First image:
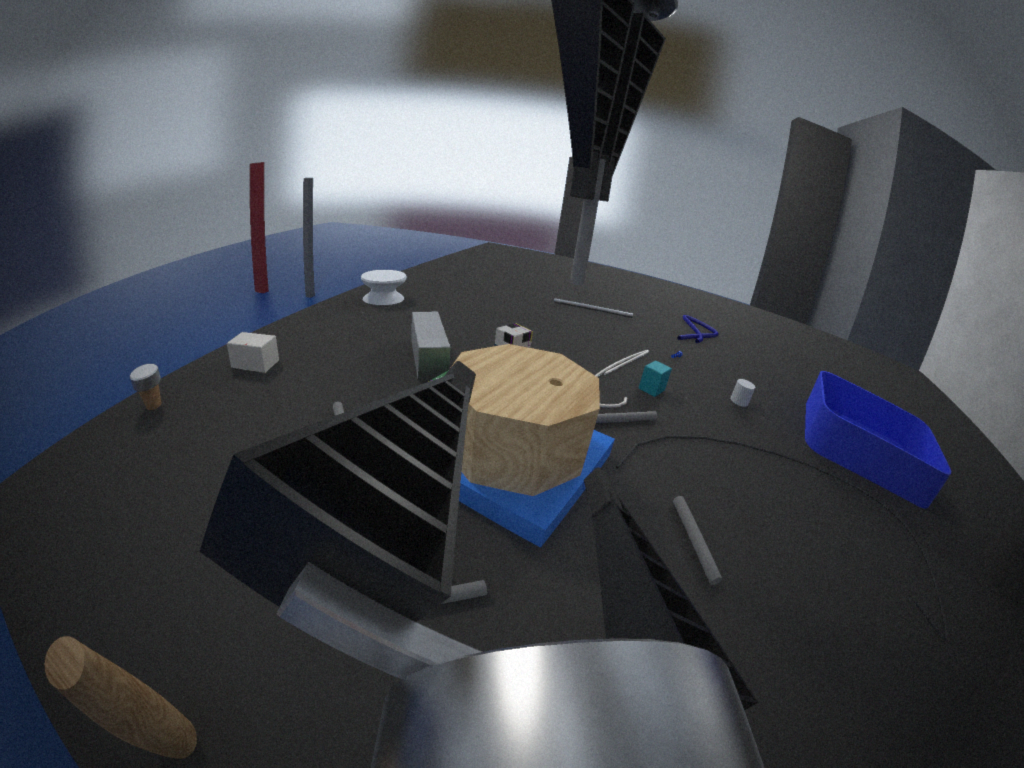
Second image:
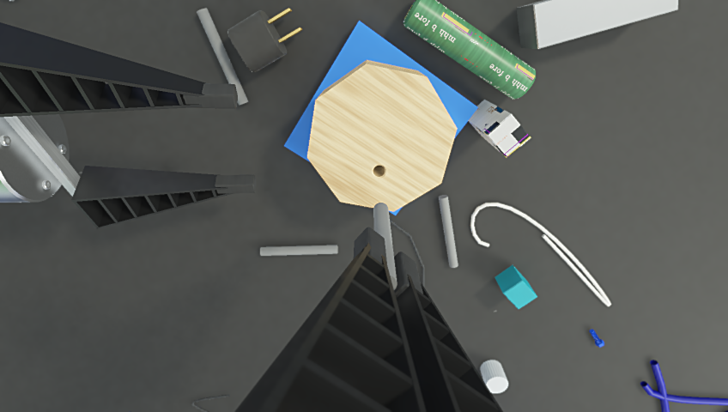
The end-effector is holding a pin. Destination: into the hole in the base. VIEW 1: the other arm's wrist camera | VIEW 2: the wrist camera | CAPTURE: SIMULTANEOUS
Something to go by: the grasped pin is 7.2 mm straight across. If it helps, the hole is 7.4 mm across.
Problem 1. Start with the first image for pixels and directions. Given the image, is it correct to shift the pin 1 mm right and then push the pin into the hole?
No. That move goes the wrong way. Shift the pin 1 mm left. Then push it straight in.
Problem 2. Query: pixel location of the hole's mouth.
[556, 381]
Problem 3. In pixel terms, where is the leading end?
[576, 283]
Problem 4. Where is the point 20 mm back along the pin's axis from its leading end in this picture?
[583, 244]
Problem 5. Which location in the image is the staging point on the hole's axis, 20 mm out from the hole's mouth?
[562, 349]
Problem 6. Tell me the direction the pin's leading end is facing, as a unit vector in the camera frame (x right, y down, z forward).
[-0.12, 0.87, 0.49]
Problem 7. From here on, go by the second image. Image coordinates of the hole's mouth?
[379, 171]
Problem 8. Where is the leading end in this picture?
[380, 209]
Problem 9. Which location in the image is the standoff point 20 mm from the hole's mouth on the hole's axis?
[379, 182]
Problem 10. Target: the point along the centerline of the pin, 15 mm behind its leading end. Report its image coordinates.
[381, 222]
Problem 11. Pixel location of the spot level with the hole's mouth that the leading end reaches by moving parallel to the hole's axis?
[378, 172]
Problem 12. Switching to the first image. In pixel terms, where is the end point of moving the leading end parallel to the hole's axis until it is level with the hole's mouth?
[557, 382]
